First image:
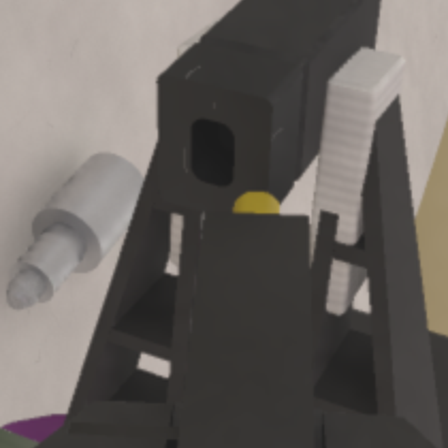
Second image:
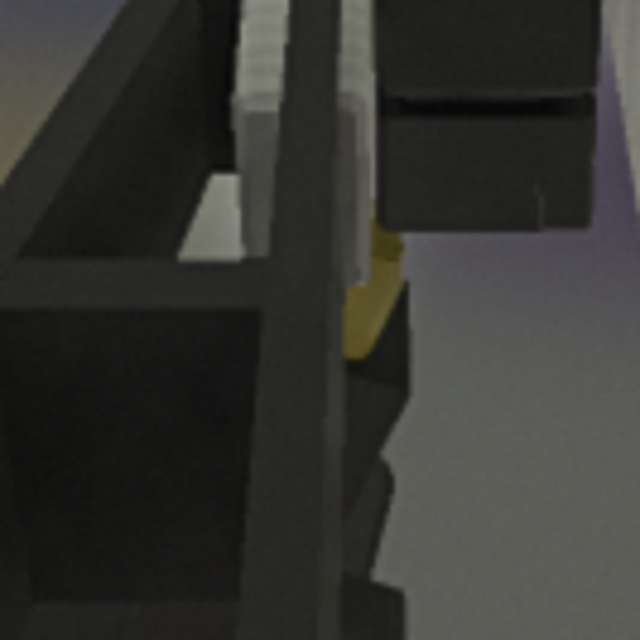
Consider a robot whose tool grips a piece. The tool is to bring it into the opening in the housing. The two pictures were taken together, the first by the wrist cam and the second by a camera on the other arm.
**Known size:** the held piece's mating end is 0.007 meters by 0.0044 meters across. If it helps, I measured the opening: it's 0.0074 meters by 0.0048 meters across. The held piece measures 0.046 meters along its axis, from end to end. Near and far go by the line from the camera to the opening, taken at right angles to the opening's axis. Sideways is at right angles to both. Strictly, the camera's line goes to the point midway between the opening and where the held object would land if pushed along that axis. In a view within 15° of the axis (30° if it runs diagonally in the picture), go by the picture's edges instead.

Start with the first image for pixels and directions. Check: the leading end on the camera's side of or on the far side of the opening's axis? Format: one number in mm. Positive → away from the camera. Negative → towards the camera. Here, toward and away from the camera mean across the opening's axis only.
0.1
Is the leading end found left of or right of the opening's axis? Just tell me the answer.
Right
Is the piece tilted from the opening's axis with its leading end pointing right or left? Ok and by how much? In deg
19° left
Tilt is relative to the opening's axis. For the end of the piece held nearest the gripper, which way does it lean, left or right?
right
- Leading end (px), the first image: (256, 214)
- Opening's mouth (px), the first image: (212, 153)
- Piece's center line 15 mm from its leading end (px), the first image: (252, 315)
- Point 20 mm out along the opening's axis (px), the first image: (112, 264)
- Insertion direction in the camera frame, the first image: [0.44, -0.57, 0.69]
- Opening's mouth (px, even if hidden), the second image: (479, 150)
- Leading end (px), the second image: (377, 228)
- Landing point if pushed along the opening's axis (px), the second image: (376, 191)
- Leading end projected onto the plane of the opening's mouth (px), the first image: (267, 200)
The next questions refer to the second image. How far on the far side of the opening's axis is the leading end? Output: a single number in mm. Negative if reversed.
-3.9
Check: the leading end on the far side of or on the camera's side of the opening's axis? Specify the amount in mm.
3.9 mm to the camera's side
